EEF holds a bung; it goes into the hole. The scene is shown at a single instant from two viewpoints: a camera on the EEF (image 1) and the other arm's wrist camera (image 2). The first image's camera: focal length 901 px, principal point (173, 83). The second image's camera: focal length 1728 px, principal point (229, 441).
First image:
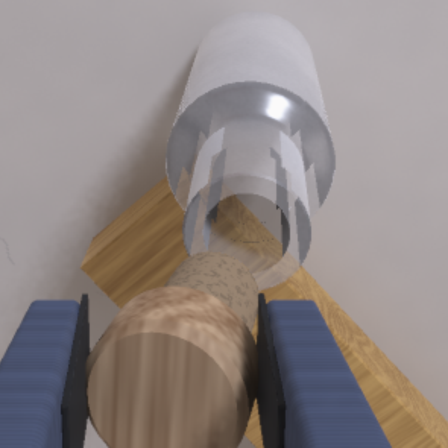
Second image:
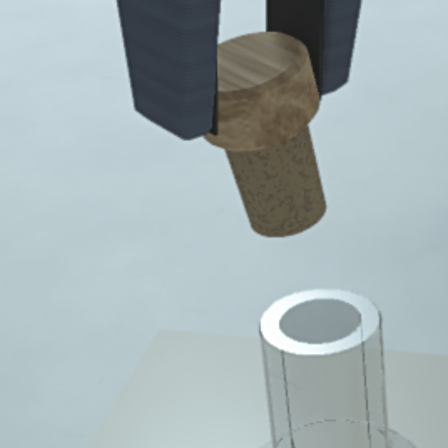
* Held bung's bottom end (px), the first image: (214, 294)
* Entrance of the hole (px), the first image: (246, 234)
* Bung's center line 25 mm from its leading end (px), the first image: (166, 393)
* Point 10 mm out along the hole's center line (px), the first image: (245, 262)
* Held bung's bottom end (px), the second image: (288, 214)
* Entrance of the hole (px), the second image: (319, 320)
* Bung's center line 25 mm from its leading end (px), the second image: (248, 73)
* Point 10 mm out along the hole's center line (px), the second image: (315, 268)
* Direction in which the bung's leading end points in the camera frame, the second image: [0.25, 0.73, 0.63]
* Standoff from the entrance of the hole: 21 mm
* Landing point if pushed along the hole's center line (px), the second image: (299, 329)
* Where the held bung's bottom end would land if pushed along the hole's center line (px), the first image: (221, 229)
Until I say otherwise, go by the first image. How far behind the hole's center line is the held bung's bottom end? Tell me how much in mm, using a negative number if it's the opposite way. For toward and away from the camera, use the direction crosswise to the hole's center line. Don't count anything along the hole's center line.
0
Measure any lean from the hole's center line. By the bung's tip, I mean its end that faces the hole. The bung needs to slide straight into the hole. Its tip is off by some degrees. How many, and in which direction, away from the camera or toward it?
2 degrees, away from the camera.
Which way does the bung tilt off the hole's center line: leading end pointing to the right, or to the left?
Right
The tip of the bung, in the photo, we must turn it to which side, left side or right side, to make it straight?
left
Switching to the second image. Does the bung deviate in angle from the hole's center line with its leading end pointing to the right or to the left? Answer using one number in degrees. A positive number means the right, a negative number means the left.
+9
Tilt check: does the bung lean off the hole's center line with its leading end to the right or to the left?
Right
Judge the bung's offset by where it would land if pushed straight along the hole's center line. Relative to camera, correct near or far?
Far
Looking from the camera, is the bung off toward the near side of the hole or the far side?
Near side
